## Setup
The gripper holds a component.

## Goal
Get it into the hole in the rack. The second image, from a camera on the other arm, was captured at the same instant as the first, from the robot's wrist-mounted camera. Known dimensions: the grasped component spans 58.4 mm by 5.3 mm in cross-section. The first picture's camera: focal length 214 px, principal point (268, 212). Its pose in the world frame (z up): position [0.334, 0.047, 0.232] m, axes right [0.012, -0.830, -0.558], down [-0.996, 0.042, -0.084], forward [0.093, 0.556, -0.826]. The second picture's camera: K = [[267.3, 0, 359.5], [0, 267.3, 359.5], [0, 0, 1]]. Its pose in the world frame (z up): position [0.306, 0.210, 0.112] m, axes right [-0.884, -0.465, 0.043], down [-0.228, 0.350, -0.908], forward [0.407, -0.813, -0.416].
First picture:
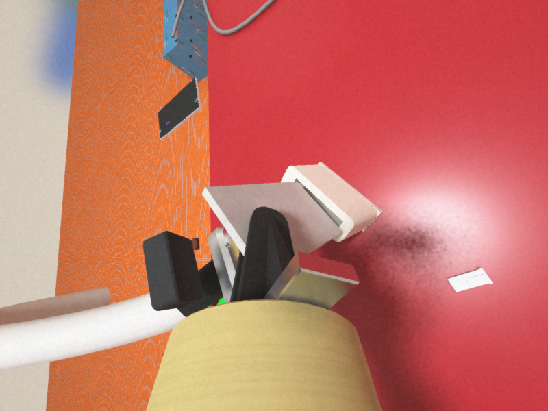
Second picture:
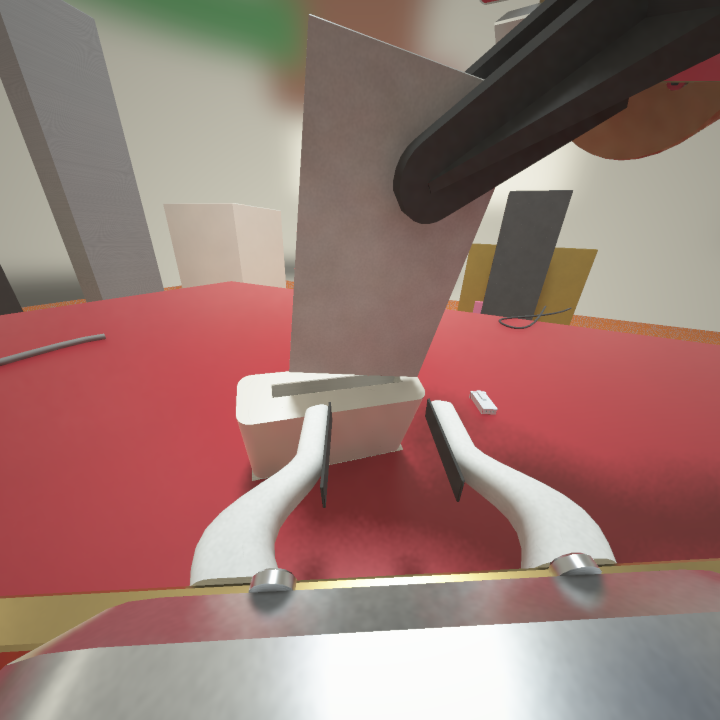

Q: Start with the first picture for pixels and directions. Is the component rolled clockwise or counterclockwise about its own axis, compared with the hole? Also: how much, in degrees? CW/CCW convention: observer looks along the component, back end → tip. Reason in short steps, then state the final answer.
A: Across its tip, its midline runs from (295, 183) to (340, 233)
Matched to the hole, that would run from (293, 186) to (343, 230)
So it's rolled about 7° clockwise
Answer: 7° clockwise

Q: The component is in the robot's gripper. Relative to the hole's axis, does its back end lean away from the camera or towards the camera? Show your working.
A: Tip at (316, 207)
50 mm back along its center line: (283, 216)
If it were straight, that would be at (275, 218)
The difference has a component of 7.6 px towards the camera
At about 1.02 px/mm, that's 7.6 / 1.02 = 7.5 mm
Its back end leans asin(7.5 / 50) = 9° that way, so its tip points away from the camera
Answer: Towards

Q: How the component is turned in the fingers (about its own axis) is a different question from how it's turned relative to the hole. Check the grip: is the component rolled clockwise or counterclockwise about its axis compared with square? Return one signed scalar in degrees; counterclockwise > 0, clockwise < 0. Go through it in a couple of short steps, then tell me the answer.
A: Across its tip, its midline runs from (295, 183) to (340, 233)
Square in the fingers, that would run from (293, 186) to (343, 230)
So it's rolled about 7° clockwise
Answer: -7

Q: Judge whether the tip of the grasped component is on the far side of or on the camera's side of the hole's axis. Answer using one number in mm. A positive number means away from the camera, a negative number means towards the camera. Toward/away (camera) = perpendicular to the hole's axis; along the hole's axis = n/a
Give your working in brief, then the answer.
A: The first picture: tip at (316, 207), hole at (315, 201)
The second picture: tip at (356, 371), hole at (340, 383)
Let g be the gap along the axis, d the offset away from the first picture's camera, and s the offset downward in the first picture
s ≈ 5.3 mm
In the first picture it looks 0.3 mm out along the axis: 0.58 g + 0.81 d - 0.02 s = 0.3
In the second picture it looks 6.2 mm out along the axis: 0.66 g - 0.71 d - 0.23 s = 6.2
Solving: g = 6.7 mm, d = -4.3 mm
Answer: -4.3
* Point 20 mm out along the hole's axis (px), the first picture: (301, 204)
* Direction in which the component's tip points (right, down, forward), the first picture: [0.62, -0.14, 0.77]
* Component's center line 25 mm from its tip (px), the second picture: (367, 322)
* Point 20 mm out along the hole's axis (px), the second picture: (344, 350)
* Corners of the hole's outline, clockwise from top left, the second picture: (271, 385), (396, 371), (401, 381), (272, 397)
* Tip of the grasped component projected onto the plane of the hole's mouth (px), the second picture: (354, 381)
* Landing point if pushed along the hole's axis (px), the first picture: (321, 206)
